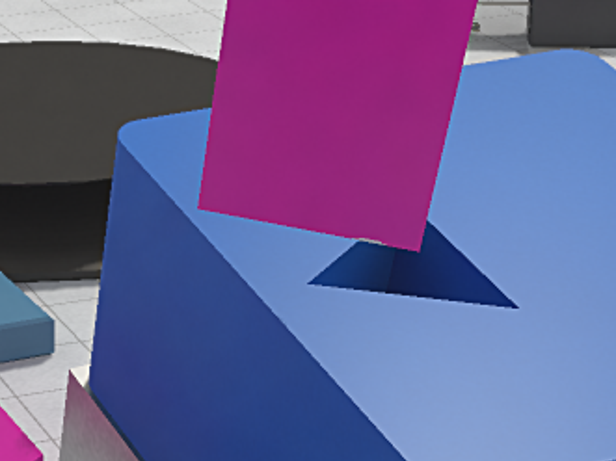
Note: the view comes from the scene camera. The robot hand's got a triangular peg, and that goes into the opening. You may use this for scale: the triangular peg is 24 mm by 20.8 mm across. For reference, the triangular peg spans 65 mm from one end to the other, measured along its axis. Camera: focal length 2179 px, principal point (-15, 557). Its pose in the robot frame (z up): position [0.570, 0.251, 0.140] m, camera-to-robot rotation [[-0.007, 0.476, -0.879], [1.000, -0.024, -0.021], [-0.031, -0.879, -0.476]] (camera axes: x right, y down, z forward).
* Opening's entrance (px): (411, 262)
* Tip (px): (317, 194)
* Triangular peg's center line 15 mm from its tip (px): (339, 75)
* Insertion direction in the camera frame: [-0.07, 0.75, 0.66]
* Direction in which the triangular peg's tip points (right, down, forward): [-0.05, 0.71, 0.70]
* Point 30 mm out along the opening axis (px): (464, 30)
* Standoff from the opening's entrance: 14.8 mm
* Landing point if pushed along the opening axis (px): (295, 306)
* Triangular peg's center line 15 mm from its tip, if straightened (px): (341, 71)
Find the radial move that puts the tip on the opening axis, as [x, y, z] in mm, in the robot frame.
[-10.5, 14.7, 0.9]
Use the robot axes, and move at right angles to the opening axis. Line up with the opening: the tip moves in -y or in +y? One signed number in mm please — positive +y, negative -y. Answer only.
+14.7
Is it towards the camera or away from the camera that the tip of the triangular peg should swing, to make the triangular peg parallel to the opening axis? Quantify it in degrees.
4° towards
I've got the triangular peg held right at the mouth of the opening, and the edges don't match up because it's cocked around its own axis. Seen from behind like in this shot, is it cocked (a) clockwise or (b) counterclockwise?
a
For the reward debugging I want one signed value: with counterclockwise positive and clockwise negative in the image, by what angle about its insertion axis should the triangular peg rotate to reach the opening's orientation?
8°
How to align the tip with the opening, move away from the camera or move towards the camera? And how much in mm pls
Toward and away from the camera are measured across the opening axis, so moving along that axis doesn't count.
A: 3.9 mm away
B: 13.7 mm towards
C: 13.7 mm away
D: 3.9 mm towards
C
